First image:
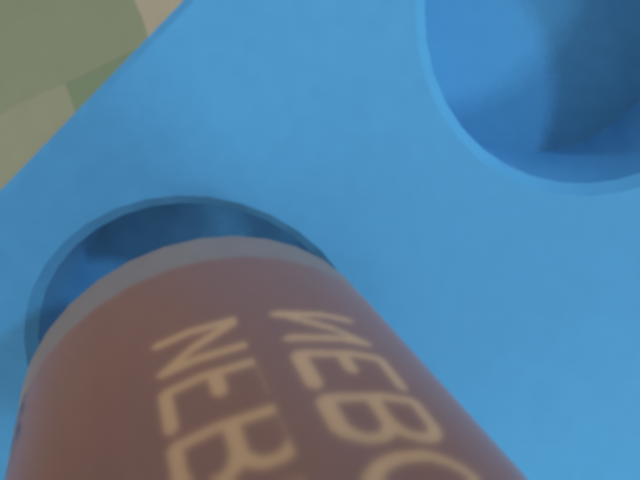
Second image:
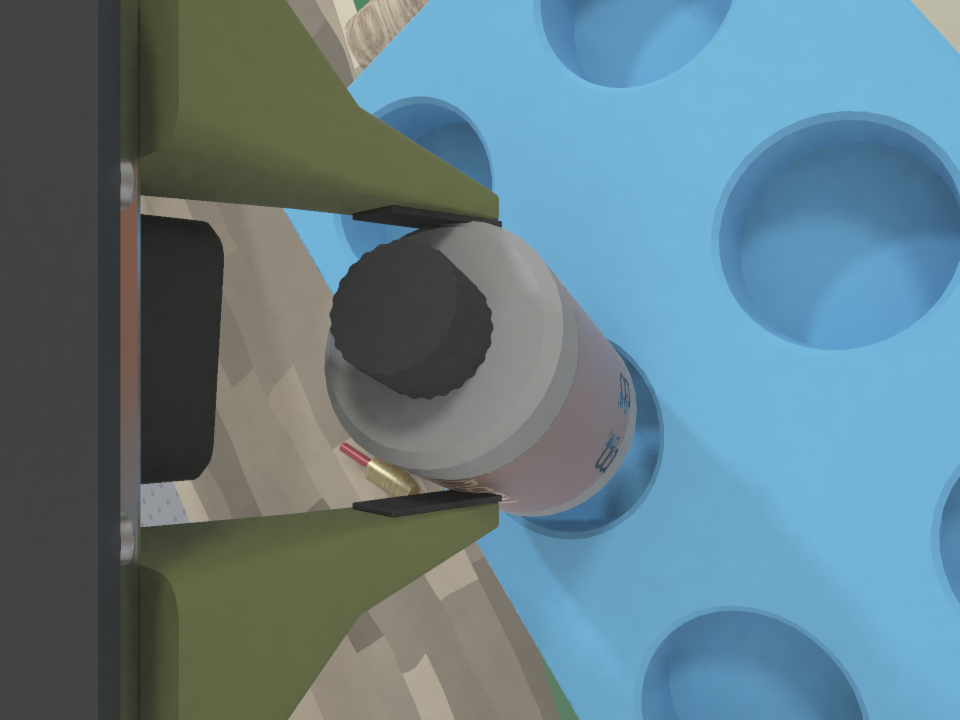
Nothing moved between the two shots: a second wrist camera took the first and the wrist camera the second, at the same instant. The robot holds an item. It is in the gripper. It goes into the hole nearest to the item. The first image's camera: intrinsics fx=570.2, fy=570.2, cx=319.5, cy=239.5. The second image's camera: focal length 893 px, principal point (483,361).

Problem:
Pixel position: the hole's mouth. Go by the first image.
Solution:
(196,357)

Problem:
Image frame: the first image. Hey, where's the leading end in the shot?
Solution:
(215,389)

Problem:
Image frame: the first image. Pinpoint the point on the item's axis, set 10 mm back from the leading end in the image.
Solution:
(234,452)

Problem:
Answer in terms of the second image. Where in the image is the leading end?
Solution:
(539,417)

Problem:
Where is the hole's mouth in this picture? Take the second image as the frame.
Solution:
(561,433)

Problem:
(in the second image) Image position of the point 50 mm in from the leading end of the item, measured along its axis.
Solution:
(423,329)

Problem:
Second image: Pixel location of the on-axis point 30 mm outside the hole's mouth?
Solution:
(489,445)

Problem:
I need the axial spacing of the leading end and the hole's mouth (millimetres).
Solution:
8 mm

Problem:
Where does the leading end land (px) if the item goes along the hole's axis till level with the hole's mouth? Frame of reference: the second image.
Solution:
(558,415)

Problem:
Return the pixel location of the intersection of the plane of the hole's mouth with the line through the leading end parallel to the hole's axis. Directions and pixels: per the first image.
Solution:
(224,349)

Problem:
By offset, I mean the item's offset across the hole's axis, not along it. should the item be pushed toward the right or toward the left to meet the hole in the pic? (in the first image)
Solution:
toward the left

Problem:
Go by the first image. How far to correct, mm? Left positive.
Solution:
3 mm

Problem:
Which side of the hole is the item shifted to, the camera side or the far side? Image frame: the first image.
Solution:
The camera side, 2 mm.

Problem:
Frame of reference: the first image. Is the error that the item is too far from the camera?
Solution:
No

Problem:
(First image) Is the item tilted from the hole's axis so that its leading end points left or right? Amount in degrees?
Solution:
Left, 18°

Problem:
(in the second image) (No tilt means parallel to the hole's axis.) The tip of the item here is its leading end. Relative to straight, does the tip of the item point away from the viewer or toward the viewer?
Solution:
away
